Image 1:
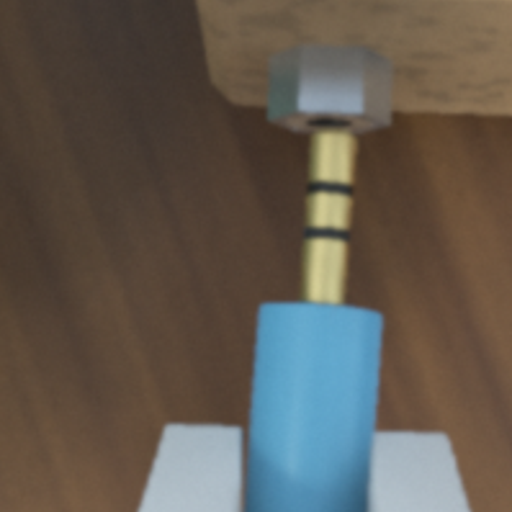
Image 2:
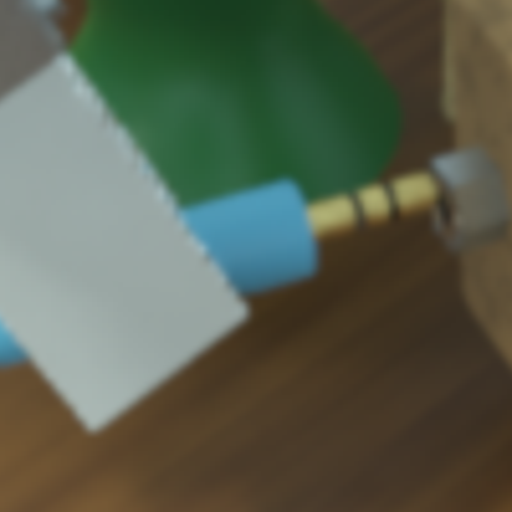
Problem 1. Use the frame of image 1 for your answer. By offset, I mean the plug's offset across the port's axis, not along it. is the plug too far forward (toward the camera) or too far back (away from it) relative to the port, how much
too far forward, 3.1 mm
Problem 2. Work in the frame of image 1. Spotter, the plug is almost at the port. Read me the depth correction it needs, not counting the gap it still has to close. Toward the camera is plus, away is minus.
-3.1 mm
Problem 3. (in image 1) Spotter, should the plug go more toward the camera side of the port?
No
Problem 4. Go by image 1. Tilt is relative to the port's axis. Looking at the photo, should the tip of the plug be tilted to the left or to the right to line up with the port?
To the left.
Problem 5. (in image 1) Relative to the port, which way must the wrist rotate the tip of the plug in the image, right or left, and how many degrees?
Left, 2 degrees
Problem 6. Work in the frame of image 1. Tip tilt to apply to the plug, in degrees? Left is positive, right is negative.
+2°
